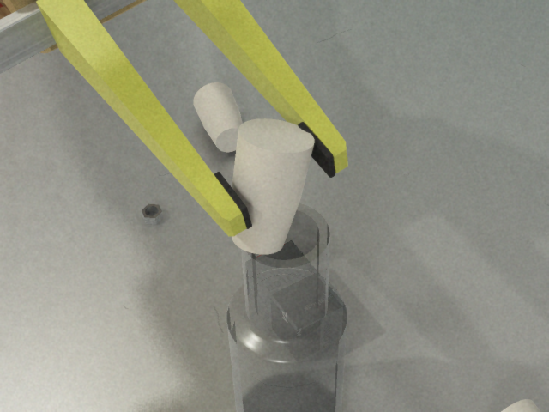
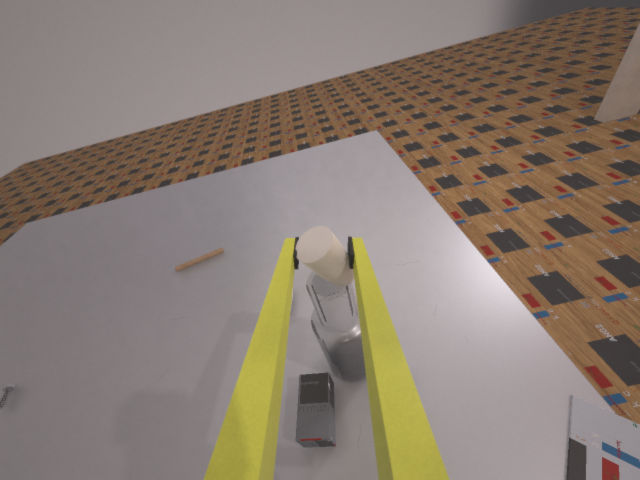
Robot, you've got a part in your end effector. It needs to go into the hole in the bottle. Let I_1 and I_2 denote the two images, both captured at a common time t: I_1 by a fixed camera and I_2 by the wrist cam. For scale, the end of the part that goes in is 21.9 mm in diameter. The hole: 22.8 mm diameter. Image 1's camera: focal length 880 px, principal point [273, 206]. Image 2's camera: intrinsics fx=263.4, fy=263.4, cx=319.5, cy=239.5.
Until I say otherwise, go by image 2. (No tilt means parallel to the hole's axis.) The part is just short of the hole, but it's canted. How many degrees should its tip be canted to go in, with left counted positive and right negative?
+18.9°

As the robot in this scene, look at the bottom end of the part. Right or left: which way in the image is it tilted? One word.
right

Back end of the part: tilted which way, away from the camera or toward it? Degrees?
Toward the camera, 5.8°

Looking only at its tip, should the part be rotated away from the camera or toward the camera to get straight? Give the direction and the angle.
Toward the camera, 5.8°
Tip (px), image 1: [257, 240]
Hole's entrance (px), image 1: [284, 233]
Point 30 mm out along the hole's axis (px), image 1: [283, 167]
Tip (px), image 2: [343, 274]
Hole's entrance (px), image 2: [328, 281]
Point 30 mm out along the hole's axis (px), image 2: [318, 249]
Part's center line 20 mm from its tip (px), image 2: [328, 259]
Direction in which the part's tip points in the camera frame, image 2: [0.49, 0.53, 0.69]
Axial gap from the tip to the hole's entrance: 4 mm
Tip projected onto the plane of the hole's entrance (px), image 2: [344, 278]
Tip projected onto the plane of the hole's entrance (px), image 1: [258, 248]

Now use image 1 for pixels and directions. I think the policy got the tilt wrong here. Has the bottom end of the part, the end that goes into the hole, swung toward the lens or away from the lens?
toward

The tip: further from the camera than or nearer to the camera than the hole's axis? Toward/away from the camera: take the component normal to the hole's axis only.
Nearer

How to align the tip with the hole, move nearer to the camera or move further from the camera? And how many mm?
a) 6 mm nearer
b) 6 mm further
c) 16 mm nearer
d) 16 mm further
b
